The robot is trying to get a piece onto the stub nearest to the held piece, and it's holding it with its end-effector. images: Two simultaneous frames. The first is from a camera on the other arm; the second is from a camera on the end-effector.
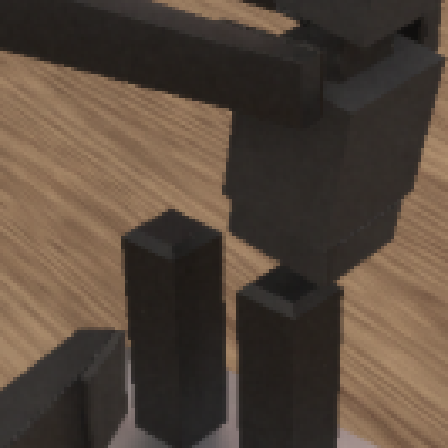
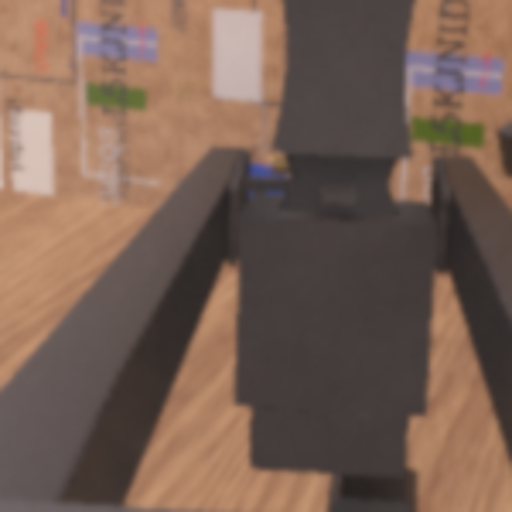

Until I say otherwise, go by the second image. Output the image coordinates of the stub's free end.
(373, 481)
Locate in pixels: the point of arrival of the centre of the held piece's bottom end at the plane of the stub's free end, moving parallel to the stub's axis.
(326, 481)
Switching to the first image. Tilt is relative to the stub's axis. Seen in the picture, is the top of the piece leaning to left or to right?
right
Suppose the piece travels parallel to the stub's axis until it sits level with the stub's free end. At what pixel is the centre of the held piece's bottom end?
(310, 263)
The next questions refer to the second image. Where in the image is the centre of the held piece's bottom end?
(328, 445)
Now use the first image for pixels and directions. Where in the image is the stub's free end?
(289, 281)
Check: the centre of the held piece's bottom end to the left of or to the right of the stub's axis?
right
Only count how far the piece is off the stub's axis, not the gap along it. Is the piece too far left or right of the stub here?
right
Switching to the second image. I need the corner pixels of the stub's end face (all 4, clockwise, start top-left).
(343, 461), (407, 466), (406, 503), (338, 497)
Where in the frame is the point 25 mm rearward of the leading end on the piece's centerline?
(334, 298)
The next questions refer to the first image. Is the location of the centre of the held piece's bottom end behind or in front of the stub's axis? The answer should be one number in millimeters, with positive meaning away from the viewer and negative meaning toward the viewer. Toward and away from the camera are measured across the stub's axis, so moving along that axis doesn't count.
7
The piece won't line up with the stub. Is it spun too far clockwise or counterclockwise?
It's spun 3° too far counterclockwise.
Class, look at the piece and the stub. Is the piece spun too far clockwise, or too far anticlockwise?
anticlockwise
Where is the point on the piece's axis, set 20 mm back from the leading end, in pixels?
(327, 149)
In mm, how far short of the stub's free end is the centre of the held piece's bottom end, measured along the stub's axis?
7 mm
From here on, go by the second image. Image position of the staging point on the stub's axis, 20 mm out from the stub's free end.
(379, 374)
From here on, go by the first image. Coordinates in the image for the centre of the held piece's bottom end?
(311, 234)
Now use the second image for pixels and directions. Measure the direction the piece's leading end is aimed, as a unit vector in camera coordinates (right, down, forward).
[-0.04, 0.99, 0.13]
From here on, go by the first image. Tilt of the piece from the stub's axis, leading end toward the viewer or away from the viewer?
away
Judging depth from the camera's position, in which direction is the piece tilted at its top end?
Toward the camera's position
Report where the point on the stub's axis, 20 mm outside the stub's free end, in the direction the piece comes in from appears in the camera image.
(290, 191)
